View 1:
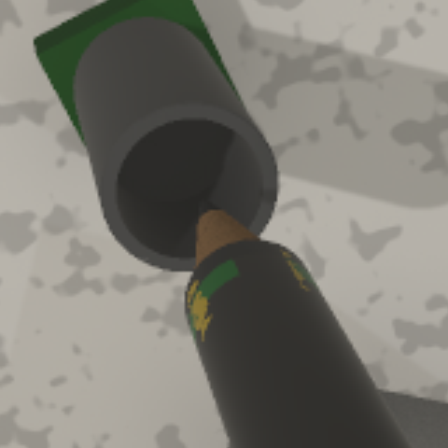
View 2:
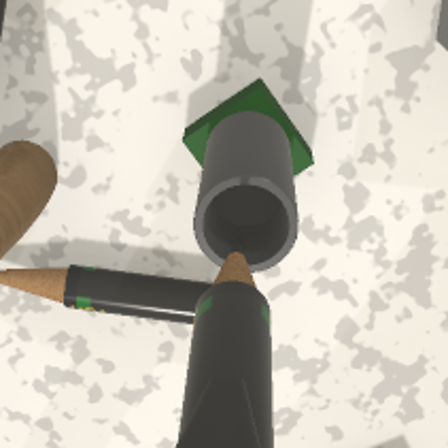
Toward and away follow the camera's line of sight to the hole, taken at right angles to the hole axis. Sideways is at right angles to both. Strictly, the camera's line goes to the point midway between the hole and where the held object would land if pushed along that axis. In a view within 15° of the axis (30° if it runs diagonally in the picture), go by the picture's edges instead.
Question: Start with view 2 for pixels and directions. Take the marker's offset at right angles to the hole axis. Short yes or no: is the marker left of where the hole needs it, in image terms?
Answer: Yes
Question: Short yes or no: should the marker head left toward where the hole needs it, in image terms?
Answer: No
